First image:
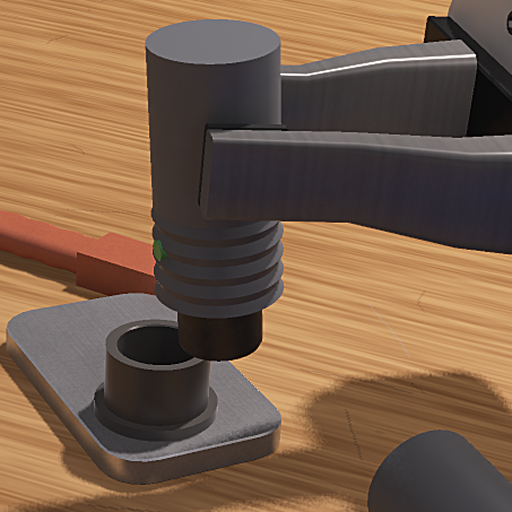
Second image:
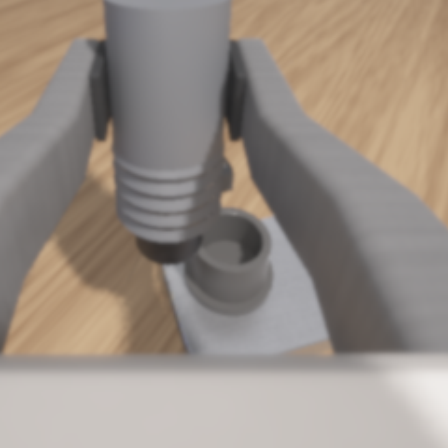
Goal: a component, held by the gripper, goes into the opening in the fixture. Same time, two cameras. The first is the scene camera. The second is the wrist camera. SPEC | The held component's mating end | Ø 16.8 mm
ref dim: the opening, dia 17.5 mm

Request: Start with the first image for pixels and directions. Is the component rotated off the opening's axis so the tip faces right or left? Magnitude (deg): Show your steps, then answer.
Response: Tip at (220, 341)
50 mm back along its center line: (214, 106)
If it were straight, that would be at (236, 105)
The difference has a component of 21.9 px left
At about 5.39 px/mm, that's 21.9 / 5.39 = 4.1 mm
Its top leans asin(4.1 / 50) = 5° that way, so its tip points right
Answer: right, 5°
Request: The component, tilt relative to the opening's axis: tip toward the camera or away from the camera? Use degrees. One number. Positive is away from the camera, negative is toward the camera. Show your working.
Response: If it were straight, the component would be seen about 62° from end-on
It's seen about 60° from end-on
Its top leans 62 - 60 = 2° toward the camera, so its tip points away from the camera
Answer: 2
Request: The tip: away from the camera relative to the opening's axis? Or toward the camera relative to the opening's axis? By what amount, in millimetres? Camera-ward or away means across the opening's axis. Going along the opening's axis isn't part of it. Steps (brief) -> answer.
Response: The first image: tip at (220, 341), opening at (158, 344)
The second image: tip at (168, 239), opening at (231, 236)
Let g be the gap along the axis, d the offset away from the first image's camera, and s the offset to the right in the first image
s ≈ 12.5 mm
In the first image it looks 1.1 mm out along the axis: 0.88 g + 0.48 d - 0.01 s = 1.1
In the second image it looks -15.3 mm across the axis (right is positive): 1.0 d - 0.01 s = -15.3
Solving: g = 9.7 mm, d = -15.2 mm
Answer: toward, 15.2 mm
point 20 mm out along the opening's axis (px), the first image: (163, 258)
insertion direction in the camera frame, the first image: [-0.09, 0.90, 0.43]
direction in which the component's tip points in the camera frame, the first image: [-0.01, 0.89, 0.46]
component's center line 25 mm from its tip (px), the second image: (168, 156)
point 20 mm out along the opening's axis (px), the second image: (236, 183)
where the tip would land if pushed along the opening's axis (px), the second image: (168, 264)
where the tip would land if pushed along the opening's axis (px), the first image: (217, 383)
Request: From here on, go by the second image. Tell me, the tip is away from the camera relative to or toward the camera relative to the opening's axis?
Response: toward
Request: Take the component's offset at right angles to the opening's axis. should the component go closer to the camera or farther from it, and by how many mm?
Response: farther from the camera, 10.9 mm
